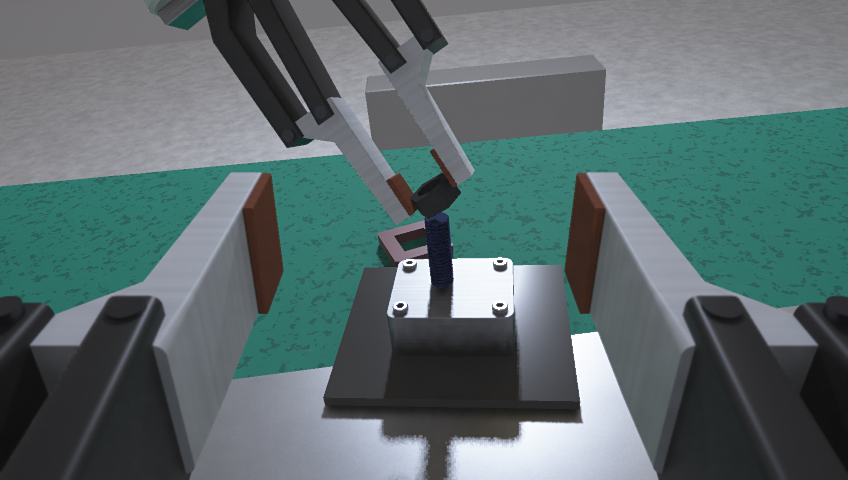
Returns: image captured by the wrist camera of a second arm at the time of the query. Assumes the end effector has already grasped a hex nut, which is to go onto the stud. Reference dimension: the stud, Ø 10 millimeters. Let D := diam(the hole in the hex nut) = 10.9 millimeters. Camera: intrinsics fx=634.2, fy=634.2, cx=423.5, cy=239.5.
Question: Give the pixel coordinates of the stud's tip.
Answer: (436,217)

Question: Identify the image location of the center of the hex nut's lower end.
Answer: (441,204)

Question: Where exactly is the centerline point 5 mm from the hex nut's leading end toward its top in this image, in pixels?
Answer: (434,194)

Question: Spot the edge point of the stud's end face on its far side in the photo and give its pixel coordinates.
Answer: (436,211)

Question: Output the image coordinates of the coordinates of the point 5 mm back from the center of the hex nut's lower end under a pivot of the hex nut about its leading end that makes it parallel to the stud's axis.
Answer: (440,192)

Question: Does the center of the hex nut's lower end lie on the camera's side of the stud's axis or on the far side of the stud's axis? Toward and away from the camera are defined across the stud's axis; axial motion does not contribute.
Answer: Camera's side

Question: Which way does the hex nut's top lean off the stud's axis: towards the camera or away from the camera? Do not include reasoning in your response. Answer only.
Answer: Away

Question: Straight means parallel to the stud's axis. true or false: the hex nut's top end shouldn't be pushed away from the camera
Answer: true

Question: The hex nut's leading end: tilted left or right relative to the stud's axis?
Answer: Right

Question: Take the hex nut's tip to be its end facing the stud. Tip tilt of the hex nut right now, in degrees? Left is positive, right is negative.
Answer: -29°
